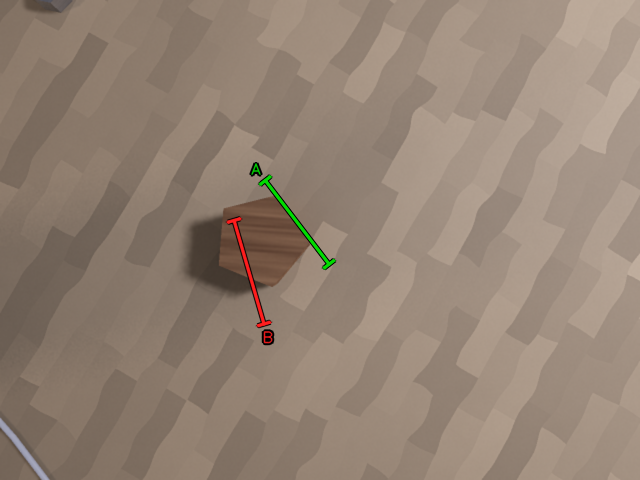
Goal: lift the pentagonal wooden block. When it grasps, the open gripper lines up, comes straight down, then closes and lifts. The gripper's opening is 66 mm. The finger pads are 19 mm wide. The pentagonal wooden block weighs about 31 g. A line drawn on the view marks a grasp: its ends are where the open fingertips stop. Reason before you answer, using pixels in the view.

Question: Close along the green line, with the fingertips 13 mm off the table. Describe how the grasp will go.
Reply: Open fingertips: (265, 180) and (329, 264)
Way in: clear.
The fingers overlap it by 14 mm from their tips.
Width at the pads: 38 mm
Once gripped, the pads press on it about 20° from head-on.
Weight: about 31 g
Center of mass: (263, 240), 20 mm horizontally from the middle of where it's gripped
The pads can hold that.
Answer: It's held firmly, and lifts cleanly.
